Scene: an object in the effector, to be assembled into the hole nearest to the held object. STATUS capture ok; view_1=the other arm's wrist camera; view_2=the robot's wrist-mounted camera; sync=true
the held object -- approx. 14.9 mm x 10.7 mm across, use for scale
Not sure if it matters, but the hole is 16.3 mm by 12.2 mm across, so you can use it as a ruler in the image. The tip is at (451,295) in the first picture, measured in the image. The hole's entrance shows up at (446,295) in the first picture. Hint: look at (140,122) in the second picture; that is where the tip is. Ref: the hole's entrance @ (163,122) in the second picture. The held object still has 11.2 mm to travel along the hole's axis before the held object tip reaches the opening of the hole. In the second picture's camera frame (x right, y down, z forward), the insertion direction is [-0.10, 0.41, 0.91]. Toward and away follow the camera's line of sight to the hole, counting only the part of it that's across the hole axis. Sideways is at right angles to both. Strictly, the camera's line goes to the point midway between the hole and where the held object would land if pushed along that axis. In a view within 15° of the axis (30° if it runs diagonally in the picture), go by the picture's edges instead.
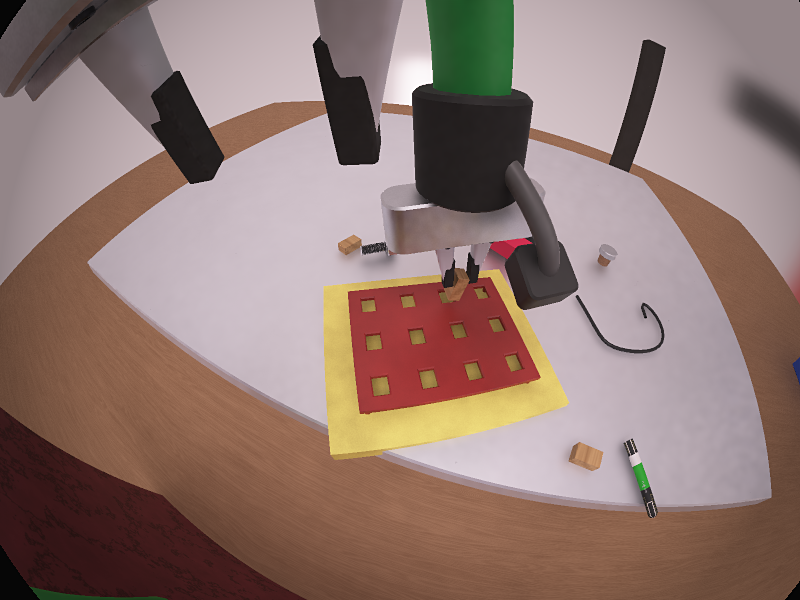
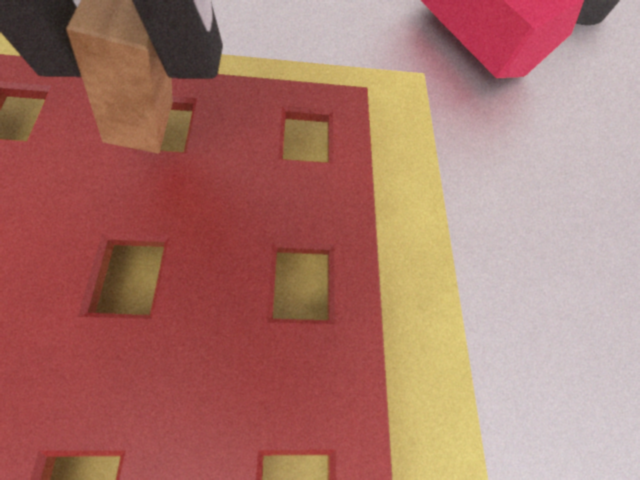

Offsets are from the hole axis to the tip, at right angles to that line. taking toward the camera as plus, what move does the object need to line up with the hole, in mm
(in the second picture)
-9.0 mm

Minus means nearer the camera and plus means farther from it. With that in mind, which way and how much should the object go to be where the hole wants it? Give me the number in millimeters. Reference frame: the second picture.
+9.0 mm

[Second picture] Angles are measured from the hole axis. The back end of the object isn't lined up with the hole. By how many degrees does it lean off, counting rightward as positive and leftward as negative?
+12°

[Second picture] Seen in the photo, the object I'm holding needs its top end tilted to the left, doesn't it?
Yes

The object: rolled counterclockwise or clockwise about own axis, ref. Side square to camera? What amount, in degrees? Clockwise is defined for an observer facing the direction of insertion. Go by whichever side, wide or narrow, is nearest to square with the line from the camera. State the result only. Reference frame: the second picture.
clockwise, 19 degrees
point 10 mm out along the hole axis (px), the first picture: (447,288)
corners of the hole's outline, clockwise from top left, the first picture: (438,290), (449,288), (454,301), (442,302)
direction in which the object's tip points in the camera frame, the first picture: [-0.27, 0.72, 0.64]
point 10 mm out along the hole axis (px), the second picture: (150,91)
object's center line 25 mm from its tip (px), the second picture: (121,12)
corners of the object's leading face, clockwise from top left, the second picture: (123,92), (170,104), (157,152), (105,142)
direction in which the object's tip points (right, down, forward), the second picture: [-0.32, 0.41, 0.86]
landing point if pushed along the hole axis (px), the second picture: (156,154)
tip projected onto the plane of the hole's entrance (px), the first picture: (449,303)
